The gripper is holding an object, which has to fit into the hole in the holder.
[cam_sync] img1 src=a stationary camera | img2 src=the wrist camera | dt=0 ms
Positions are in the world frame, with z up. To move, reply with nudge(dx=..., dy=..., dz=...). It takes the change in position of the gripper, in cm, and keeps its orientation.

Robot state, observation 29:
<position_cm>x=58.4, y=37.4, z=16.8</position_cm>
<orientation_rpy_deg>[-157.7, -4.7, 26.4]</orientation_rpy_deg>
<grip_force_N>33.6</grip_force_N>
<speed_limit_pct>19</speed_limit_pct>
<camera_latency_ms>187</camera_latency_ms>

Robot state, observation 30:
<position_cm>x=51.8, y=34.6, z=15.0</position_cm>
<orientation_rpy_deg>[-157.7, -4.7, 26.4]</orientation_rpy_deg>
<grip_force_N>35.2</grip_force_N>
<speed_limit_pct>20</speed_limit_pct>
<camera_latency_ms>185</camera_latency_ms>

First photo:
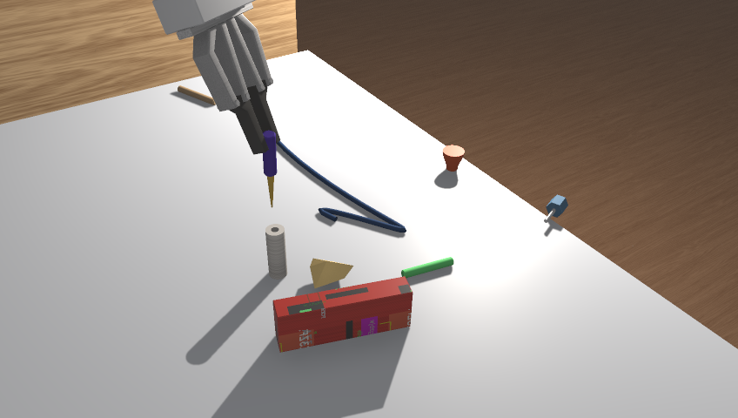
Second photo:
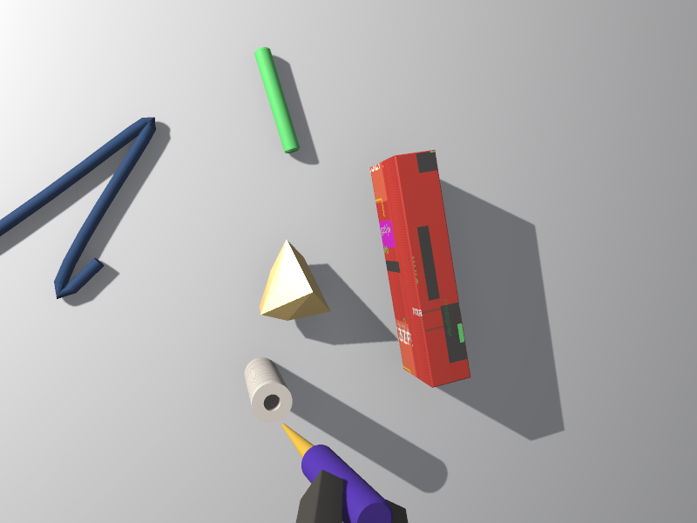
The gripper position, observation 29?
x=58.4, y=37.4, z=16.8

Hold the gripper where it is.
nudge(dx=0.0, dy=0.0, dz=0.0)
